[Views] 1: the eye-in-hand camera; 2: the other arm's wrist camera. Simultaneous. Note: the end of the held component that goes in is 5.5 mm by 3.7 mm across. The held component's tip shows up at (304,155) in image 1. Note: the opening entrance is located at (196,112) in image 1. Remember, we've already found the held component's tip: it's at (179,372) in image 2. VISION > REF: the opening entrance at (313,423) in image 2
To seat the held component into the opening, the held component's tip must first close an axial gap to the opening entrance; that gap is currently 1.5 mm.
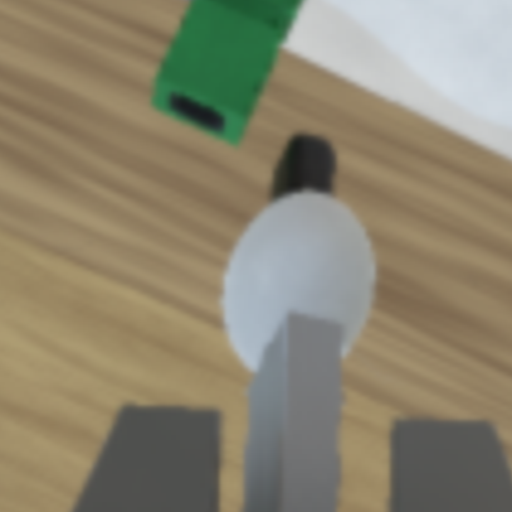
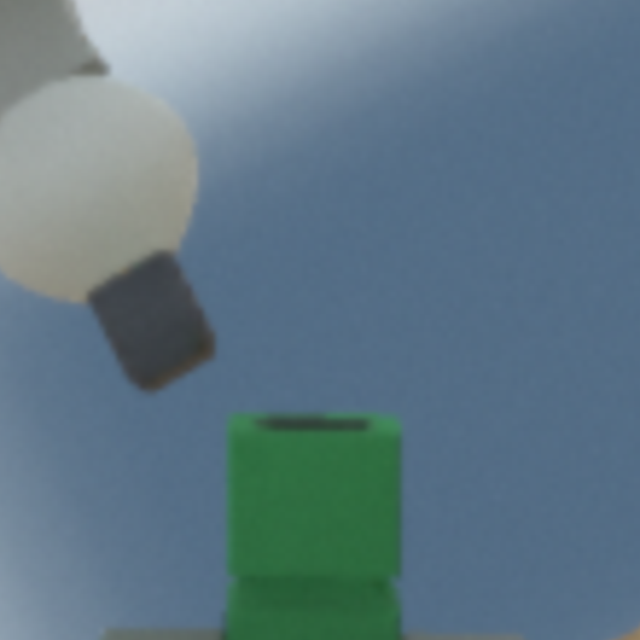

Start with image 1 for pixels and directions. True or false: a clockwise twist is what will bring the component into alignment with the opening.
False
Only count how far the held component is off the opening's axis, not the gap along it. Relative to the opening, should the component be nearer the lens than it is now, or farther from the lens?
Farther
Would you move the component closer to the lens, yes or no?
No
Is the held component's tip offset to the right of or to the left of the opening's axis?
Right
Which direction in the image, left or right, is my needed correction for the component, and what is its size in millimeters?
Left, 8.6 mm
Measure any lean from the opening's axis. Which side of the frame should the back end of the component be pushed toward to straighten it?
Left
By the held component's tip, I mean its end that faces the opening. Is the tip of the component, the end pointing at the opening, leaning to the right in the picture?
No
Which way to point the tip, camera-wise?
Toward the camera.
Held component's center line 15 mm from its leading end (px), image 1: (297,323)
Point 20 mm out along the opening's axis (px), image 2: (315,44)
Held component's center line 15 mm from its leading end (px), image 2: (62,143)
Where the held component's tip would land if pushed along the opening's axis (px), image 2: (179,399)
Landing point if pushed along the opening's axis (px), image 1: (312,137)
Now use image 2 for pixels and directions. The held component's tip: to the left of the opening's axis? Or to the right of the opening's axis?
Left
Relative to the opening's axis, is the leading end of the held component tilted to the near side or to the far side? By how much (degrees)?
19° to the near side
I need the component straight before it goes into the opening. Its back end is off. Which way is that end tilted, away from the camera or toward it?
Away from the camera.
